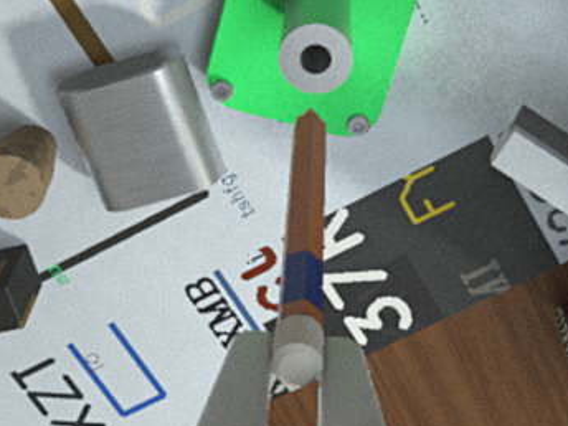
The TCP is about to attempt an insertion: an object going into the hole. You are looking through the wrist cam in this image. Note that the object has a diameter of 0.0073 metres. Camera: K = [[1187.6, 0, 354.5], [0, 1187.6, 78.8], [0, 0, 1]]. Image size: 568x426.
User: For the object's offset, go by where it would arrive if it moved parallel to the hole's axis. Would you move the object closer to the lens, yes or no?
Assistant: No

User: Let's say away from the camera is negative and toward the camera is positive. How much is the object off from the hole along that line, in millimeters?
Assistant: +1.4 mm

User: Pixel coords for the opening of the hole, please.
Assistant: (315, 59)

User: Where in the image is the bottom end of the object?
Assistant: (310, 108)

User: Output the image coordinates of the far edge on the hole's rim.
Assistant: (314, 74)

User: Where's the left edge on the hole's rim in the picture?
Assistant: (299, 58)

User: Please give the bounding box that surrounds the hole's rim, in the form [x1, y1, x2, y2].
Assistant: [299, 44, 331, 74]

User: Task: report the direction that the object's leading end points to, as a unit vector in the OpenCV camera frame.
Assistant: [-0.01, -0.37, 0.93]

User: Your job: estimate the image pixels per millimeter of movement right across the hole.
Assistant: 4.1

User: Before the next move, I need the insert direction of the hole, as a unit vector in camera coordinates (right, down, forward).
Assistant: [-0.01, -0.37, 0.93]

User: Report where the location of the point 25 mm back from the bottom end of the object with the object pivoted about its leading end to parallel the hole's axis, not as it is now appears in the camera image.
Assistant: (308, 159)

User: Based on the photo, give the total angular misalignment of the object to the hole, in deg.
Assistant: 0
